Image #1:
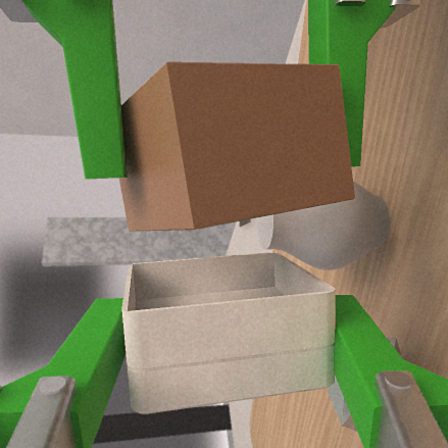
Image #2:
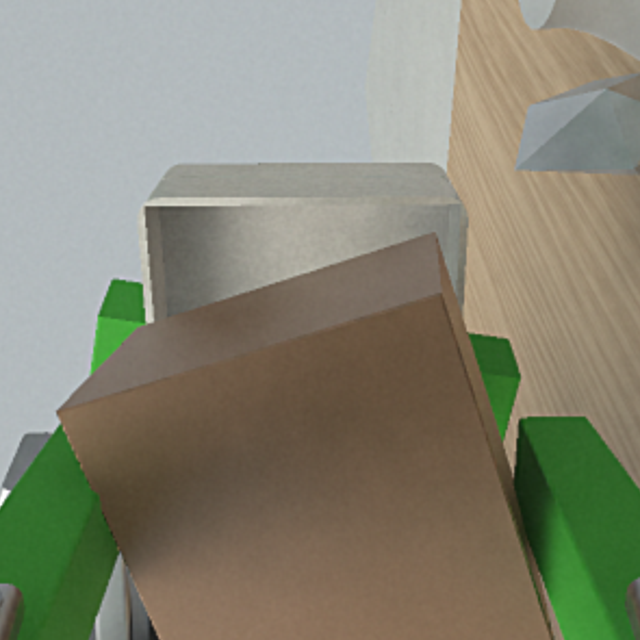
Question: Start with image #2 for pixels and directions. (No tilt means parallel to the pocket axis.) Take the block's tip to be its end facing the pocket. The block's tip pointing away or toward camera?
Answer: away
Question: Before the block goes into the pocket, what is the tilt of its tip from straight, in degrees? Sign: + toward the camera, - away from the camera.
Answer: -5°
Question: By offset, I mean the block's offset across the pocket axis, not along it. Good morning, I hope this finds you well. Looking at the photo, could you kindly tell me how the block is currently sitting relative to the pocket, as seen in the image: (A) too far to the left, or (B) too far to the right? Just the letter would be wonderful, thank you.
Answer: B
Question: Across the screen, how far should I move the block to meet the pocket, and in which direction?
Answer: 4 mm to the left
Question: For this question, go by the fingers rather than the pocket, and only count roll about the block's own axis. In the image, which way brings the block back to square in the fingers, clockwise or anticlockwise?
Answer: clockwise
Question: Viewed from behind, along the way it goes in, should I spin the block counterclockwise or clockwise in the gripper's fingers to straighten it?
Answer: clockwise
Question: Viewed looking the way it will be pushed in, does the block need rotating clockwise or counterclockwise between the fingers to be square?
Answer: clockwise
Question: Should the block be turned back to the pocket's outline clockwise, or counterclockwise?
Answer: clockwise
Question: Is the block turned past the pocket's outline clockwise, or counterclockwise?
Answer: counterclockwise
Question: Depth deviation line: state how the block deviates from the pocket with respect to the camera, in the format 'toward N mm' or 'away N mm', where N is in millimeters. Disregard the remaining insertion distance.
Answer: away 4 mm
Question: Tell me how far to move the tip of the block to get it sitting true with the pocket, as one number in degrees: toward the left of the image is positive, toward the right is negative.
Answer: 6°
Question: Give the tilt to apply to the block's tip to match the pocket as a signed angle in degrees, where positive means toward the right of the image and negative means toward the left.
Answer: -6°
